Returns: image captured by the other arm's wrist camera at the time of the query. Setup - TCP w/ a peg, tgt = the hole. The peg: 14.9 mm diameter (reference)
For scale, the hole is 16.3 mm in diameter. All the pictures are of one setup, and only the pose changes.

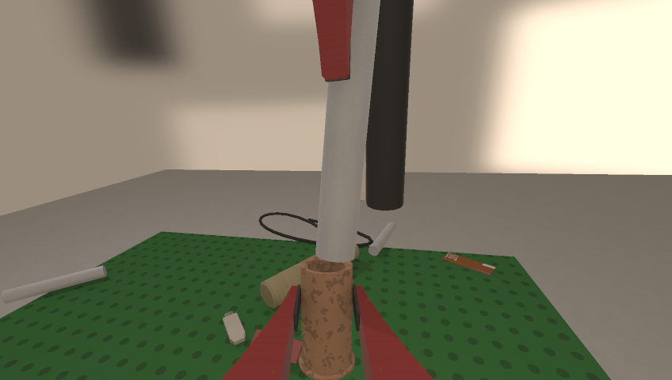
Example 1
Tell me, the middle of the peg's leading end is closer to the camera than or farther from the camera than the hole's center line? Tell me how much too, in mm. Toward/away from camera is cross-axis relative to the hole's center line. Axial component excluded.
Closer, 12.1 mm
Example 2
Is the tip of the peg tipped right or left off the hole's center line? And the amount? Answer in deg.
Left, 5°
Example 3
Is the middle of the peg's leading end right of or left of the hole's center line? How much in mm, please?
Right, 3.4 mm
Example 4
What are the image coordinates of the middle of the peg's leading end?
(335, 254)
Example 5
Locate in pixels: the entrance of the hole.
(326, 264)
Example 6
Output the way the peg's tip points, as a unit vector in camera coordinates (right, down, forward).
[-0.08, 0.98, 0.18]

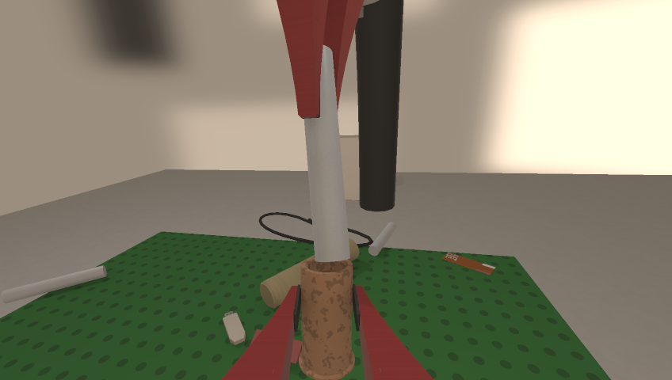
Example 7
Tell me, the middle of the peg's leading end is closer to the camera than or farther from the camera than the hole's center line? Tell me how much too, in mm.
Closer, 0.9 mm
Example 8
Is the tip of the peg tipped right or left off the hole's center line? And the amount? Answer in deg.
Right, 5°
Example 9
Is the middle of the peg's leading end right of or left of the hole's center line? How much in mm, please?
Right, 2.6 mm
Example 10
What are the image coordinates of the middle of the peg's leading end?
(332, 258)
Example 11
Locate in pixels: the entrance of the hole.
(326, 264)
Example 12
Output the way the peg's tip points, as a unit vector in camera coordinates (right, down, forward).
[0.08, 0.99, -0.06]

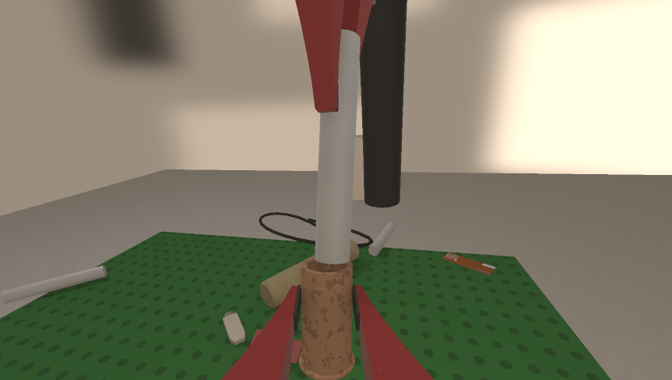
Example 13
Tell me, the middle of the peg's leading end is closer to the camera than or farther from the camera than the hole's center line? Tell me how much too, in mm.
Farther, 0.1 mm
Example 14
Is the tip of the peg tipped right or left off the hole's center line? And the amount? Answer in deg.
Left, 2°
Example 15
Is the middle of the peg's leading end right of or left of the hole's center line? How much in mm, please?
Right, 2.4 mm
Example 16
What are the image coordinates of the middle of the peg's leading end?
(332, 258)
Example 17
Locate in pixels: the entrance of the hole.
(326, 264)
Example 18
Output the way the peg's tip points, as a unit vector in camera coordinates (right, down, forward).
[-0.04, 1.00, 0.08]

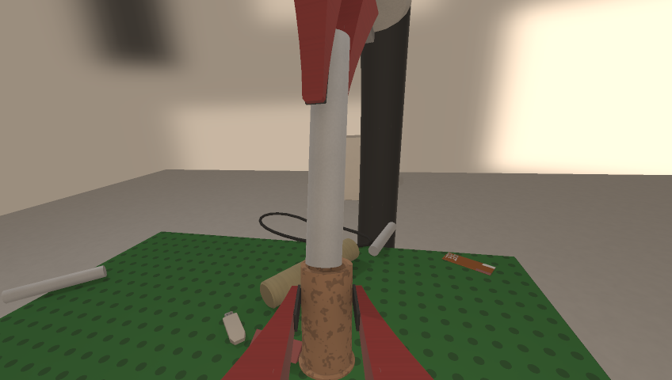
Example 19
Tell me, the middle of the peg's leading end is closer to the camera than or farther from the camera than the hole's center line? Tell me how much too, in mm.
Closer, 4.8 mm
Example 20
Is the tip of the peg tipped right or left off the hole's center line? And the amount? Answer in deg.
Left, 2°
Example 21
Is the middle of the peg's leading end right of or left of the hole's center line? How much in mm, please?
Left, 1.2 mm
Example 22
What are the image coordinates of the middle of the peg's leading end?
(323, 263)
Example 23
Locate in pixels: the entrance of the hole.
(326, 264)
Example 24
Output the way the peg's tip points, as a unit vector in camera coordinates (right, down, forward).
[-0.03, 1.00, 0.03]

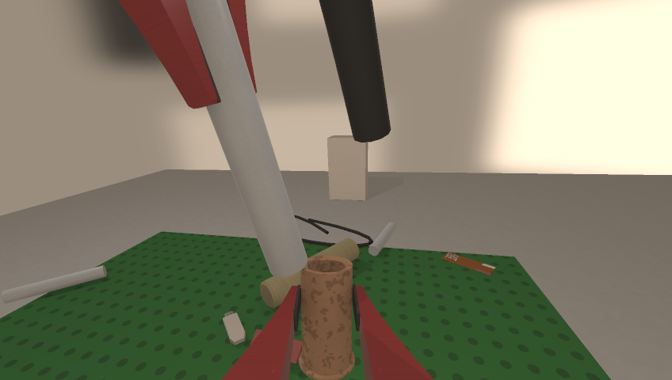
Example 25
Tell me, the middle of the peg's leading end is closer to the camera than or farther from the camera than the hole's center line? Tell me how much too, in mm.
Closer, 10.5 mm
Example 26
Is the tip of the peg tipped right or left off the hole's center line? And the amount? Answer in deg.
Right, 14°
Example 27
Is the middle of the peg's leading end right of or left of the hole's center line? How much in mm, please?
Left, 15.3 mm
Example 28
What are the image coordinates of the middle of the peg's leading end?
(288, 264)
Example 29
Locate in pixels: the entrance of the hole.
(326, 264)
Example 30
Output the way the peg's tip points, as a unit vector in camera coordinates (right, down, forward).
[0.23, 0.89, 0.39]

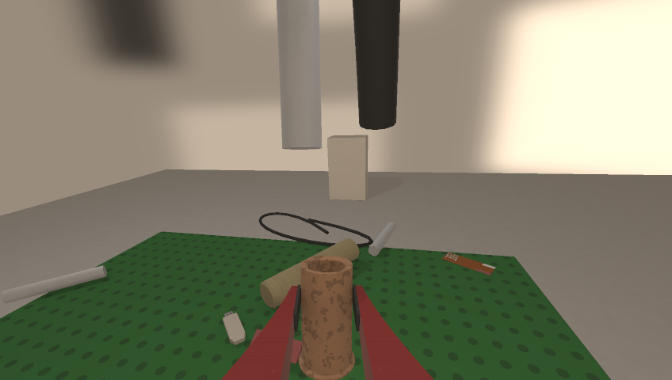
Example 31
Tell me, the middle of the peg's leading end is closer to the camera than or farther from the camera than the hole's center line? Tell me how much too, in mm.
Closer, 6.6 mm
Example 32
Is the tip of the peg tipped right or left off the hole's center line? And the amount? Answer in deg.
Right, 1°
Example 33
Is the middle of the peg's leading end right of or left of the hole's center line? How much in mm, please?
Left, 9.4 mm
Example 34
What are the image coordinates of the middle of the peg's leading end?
(302, 148)
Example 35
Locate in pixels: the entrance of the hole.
(326, 264)
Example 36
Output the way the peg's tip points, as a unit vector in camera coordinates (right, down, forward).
[0.02, 0.99, 0.14]
